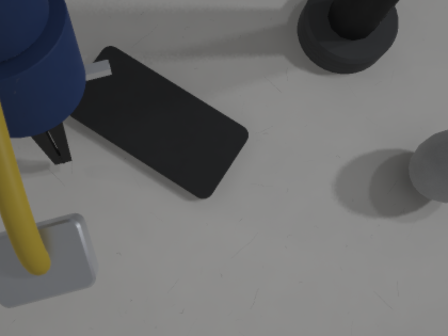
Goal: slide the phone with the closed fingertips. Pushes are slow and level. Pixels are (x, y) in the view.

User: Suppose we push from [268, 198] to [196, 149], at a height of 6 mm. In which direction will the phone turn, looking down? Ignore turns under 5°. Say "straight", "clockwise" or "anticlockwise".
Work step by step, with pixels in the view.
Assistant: In the view, it goes mostly left.
The center of mass is at [156, 121].
The push's line passes through the center of mass.
Pushing left, through the center of mass, slides it with almost no turn.
Answer: straight
